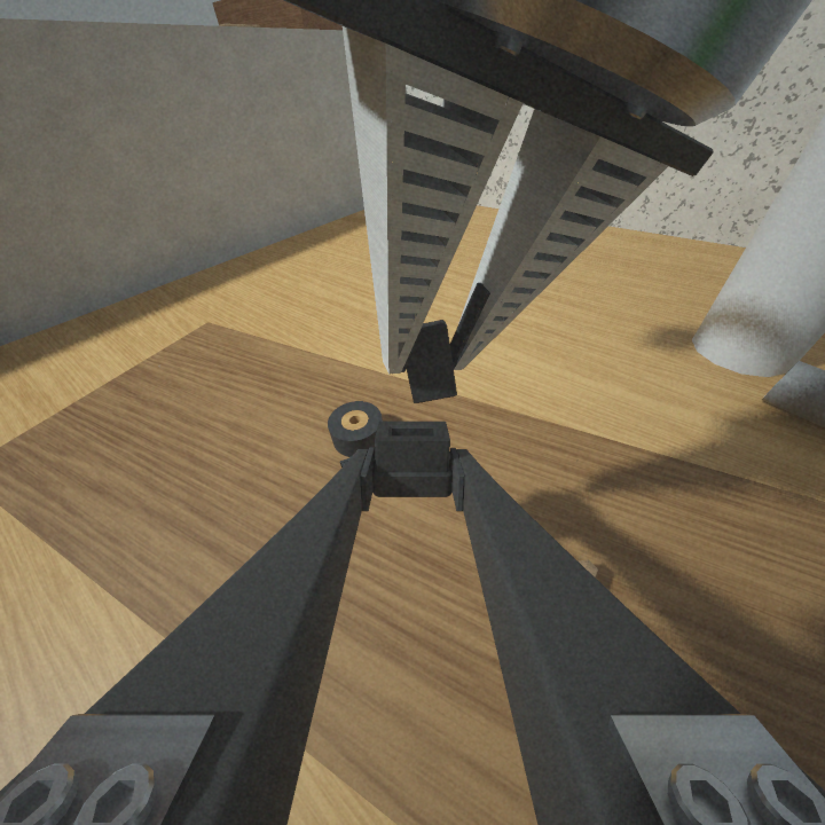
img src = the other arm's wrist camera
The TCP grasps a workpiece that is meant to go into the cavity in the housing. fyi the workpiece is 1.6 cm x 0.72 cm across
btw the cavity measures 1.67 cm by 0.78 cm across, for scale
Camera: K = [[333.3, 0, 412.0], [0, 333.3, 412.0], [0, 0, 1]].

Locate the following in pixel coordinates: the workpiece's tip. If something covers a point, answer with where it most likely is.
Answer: [435, 396]
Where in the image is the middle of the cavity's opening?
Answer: [412, 430]
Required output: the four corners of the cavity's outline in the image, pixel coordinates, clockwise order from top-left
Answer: [391, 426], [433, 426], [434, 434], [390, 434]
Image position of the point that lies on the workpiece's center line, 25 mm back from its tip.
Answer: [422, 331]
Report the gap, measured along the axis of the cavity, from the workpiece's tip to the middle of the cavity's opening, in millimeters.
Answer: 14 mm
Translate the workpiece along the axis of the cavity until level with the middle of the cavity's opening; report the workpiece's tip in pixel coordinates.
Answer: [434, 431]
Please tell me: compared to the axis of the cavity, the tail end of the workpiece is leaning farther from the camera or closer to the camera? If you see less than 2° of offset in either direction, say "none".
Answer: Closer
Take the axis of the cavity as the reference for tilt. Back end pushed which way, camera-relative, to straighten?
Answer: Away from the camera.
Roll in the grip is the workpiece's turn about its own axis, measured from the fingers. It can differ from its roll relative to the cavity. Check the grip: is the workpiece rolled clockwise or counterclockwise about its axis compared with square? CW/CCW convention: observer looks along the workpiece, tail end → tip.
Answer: Clockwise
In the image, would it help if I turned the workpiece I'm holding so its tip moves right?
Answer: No
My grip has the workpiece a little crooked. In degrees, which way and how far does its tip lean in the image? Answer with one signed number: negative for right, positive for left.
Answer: -11°
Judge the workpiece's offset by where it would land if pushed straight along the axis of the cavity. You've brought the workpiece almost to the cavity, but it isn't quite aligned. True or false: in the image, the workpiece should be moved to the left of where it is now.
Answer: True
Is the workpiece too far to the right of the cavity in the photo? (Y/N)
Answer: Y
